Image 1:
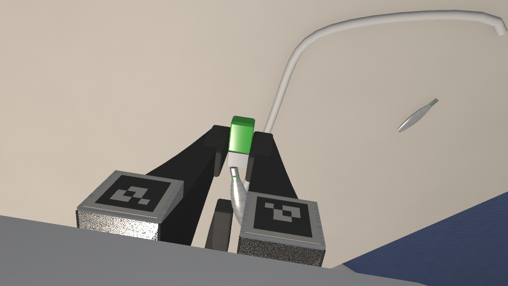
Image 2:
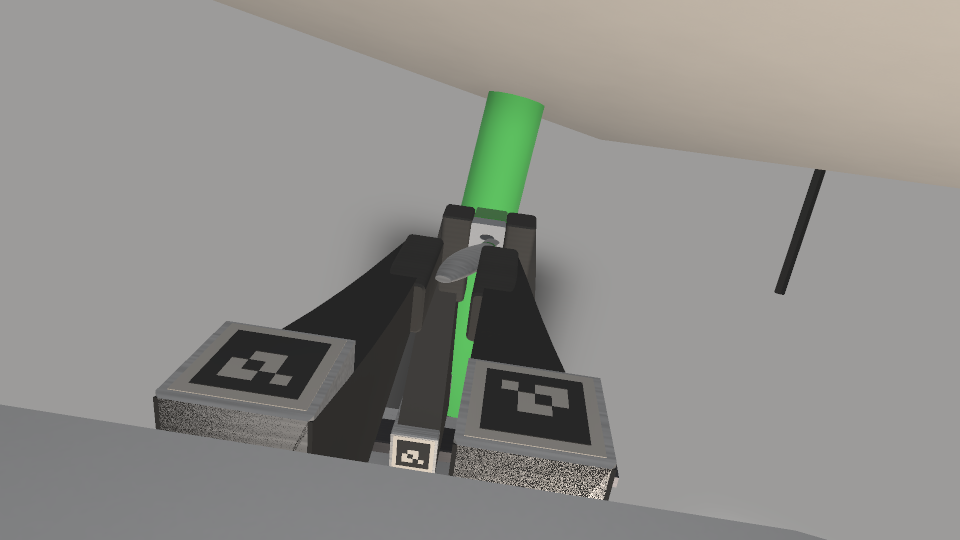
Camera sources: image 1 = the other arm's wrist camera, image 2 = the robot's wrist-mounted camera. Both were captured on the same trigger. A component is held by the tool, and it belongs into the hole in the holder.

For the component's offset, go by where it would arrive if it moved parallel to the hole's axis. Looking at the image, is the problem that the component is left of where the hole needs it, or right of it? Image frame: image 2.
It's right of it.

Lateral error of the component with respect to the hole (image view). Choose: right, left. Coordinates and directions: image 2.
Right

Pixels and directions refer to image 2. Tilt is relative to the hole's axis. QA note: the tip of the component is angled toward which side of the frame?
Right

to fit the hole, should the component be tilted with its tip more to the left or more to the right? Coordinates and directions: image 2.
left
